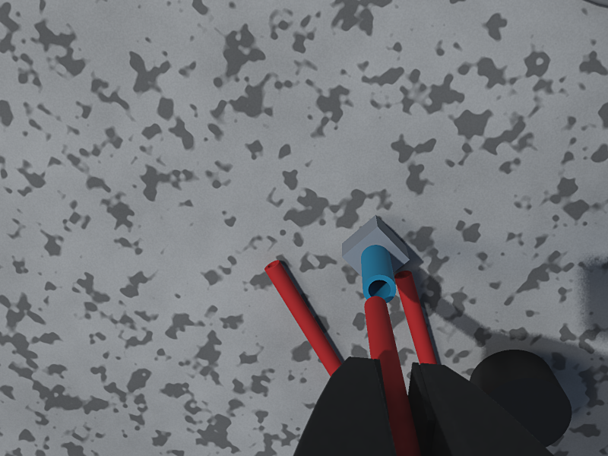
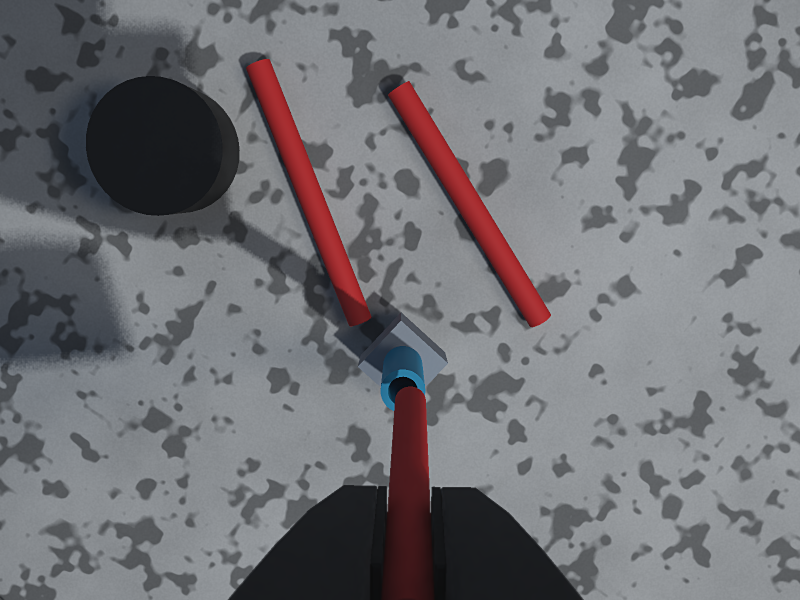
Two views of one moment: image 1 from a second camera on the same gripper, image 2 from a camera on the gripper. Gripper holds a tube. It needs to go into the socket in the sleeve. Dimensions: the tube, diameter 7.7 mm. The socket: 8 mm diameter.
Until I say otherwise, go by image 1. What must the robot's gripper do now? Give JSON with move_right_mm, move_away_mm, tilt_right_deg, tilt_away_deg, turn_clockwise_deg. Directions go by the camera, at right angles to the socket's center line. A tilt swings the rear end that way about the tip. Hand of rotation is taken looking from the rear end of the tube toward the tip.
{"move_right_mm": 2.0, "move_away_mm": -0.4, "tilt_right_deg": -2, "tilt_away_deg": 4, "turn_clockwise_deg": 0}
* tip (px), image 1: (375, 306)
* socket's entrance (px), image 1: (379, 289)
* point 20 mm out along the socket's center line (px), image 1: (382, 317)
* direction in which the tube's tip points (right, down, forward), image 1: [0.05, -0.26, 0.96]
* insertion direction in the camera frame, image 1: [0.07, -0.34, 0.94]
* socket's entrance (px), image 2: (402, 391)
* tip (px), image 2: (410, 401)
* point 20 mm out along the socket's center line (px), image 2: (403, 414)
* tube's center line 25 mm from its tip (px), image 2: (409, 443)
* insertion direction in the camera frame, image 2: [0.00, -0.15, 0.99]
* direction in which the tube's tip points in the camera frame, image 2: [0.02, -0.23, 0.97]
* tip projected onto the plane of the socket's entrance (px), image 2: (409, 388)
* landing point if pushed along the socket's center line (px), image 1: (374, 291)
